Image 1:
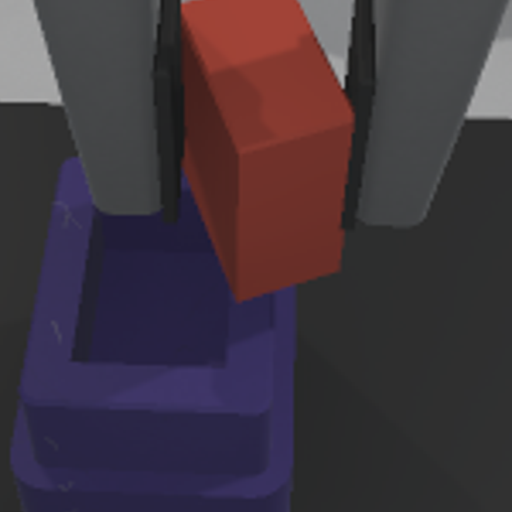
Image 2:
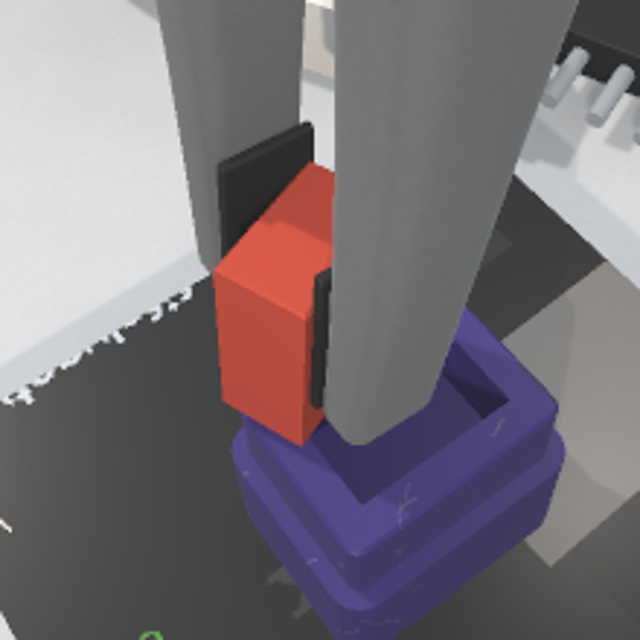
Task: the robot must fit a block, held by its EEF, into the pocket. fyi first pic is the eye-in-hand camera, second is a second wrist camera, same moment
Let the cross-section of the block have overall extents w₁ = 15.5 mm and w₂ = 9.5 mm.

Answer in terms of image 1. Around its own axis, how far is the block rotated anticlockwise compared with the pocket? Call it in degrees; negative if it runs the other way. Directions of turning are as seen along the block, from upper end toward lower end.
22

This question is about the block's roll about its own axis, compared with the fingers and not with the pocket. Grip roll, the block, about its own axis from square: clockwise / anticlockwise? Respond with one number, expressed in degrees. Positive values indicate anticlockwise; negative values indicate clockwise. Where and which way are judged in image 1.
22

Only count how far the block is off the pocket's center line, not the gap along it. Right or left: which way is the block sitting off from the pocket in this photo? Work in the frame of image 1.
right

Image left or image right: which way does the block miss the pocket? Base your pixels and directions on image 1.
Image right

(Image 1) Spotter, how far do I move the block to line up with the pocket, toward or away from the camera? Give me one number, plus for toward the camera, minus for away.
+5.0 mm

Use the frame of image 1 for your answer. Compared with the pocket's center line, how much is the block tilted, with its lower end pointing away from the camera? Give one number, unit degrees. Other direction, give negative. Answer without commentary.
6

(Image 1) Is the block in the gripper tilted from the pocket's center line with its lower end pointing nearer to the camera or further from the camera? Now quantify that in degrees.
6° further
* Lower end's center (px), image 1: (257, 217)
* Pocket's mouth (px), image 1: (157, 271)
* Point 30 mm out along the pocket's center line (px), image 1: (140, 23)
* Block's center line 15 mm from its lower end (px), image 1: (261, 117)
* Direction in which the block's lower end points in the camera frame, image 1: [-0.01, 0.63, 0.78]
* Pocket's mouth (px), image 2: (397, 404)
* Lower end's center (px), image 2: (303, 370)
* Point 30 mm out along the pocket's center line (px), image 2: (401, 236)
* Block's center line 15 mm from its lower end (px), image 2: (306, 284)
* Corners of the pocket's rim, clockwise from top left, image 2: (286, 408), (429, 313), (510, 400), (361, 505)
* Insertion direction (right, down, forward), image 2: [0.07, 0.58, 0.81]
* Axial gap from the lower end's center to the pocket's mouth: 1.0 mm
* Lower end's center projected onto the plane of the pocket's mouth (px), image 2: (303, 374)
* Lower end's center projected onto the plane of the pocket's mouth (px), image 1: (257, 223)
